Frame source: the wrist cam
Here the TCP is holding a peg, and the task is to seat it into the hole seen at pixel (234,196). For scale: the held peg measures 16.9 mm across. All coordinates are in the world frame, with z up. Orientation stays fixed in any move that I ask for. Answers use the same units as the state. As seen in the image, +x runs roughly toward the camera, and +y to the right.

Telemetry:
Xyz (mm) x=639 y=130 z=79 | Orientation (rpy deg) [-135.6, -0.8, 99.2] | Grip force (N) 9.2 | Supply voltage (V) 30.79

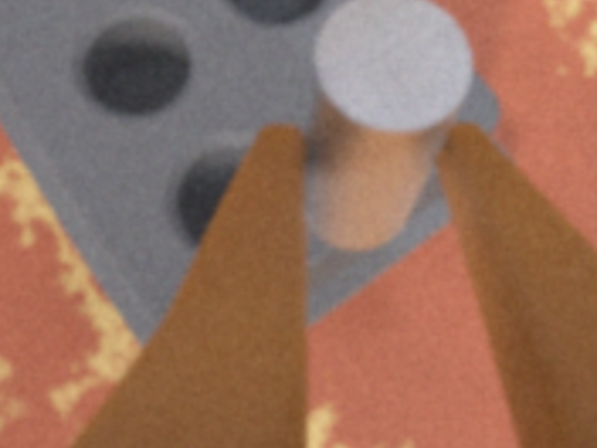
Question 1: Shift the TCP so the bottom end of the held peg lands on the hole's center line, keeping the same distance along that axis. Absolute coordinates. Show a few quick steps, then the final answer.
Now at x=639 y=130 z=79
Move by x=-5 y=-21 z=0
x: 639 - 5 = 634
y: 130 - 21 = 109
z: 79 + 0 = 79
So: x=634 y=109 z=79
